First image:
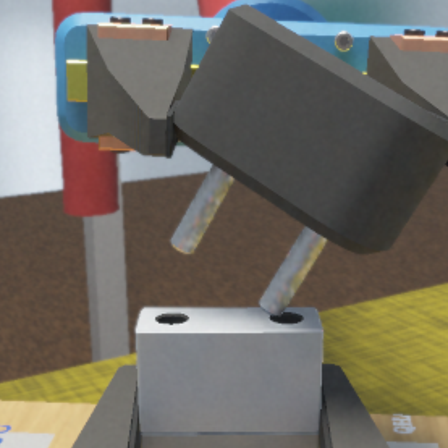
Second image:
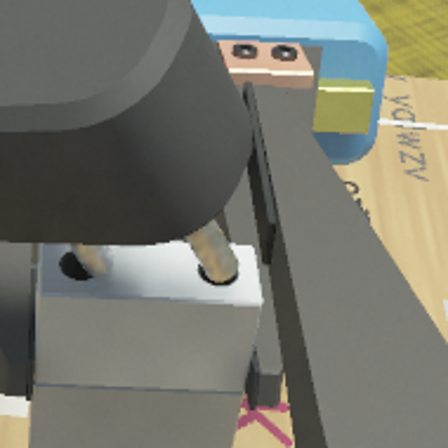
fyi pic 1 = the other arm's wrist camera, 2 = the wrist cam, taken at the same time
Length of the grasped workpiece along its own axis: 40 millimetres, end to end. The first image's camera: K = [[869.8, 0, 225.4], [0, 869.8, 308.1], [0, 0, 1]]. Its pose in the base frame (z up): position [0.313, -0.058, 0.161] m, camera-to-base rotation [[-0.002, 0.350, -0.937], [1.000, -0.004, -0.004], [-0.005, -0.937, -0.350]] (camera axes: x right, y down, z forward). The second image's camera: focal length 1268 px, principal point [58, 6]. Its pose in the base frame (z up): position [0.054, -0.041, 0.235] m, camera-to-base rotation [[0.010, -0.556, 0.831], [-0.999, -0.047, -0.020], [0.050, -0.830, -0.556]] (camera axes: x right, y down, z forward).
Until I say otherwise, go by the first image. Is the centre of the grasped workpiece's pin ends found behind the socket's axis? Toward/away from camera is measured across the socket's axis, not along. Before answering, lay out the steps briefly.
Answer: The first image: tip at [223, 279], socket at [229, 318]
The second image: tip at [161, 267], socket at [149, 268]
Let g be the gap along the axis, d the offset away from the first image's camera, and s the offset to the right in the first image
s ≈ -0.9 mm
In the first image it looks 6.6 mm out along the axis: 0.94 g + 0.35 d = 6.6
In the second image it looks 0.3 mm out along the axis: 0.7 g - 0.71 d - 0.1 s = 0.3
Solving: g = 5.2 mm, d = 4.8 mm
Answer: yes

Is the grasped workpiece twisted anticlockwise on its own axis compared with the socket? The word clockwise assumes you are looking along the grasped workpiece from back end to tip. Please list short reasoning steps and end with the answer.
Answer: Across its tip, its midline runs from [171, 242] to [278, 318]
Matched to the socket, that would run from [163, 247] to [283, 310]
So it's rolled about 26° clockwise
Answer: no

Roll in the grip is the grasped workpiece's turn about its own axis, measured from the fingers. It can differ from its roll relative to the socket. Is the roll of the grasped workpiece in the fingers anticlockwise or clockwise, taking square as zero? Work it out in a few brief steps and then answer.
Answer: Across its tip, its midline runs from [171, 242] to [278, 318]
Square in the fingers, that would run from [163, 247] to [283, 310]
So it's rolled about 26° clockwise
Answer: clockwise

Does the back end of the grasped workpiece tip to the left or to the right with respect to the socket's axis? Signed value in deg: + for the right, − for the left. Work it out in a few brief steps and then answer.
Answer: Tip at [223, 279]
30 mm back along its center line: [315, 122]
If it were straight, that would be at [222, 97]
The difference has a component of 93.4 px to the right
At about 6.32 px/mm, that's 93.4 / 6.32 = 14.8 mm
Its back end leans asin(14.8 / 30) = 30° that way, so its tip points to the left
Answer: 30

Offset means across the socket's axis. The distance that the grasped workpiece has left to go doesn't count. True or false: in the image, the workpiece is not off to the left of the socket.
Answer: False

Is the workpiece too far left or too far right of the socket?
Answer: left
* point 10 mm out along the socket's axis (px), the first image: [229, 260]
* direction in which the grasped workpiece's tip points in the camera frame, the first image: [-0.49, 0.82, 0.30]
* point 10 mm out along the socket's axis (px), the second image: [156, 214]
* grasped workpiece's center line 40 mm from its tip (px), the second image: [20, 46]
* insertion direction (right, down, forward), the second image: [-0.05, 0.82, 0.57]
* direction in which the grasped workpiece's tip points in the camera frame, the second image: [0.45, 0.74, 0.50]
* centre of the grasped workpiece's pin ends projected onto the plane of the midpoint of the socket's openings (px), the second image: [157, 295]
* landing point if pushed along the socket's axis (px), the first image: [224, 308]
